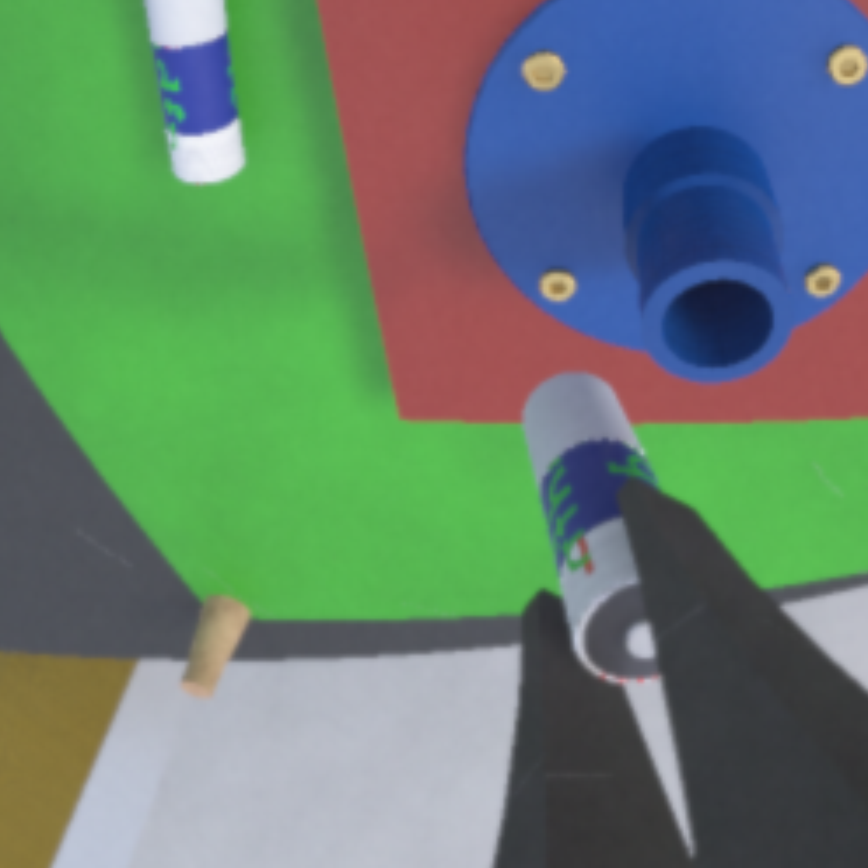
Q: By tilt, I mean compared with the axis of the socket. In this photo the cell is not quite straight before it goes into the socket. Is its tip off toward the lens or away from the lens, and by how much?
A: Away from the lens, 18°

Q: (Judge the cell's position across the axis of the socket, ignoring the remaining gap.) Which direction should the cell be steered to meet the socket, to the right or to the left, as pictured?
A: It should be steered to the right.

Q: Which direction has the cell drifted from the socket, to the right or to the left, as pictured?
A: It has drifted to the left.

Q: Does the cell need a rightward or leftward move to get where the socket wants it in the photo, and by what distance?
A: Rightward, 21.7 mm

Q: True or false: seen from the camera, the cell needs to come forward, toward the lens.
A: True

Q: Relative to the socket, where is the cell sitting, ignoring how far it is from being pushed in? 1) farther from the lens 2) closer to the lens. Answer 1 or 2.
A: 1

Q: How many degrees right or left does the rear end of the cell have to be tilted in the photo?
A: 13° left.

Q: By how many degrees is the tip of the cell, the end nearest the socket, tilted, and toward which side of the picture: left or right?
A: 13° to the left
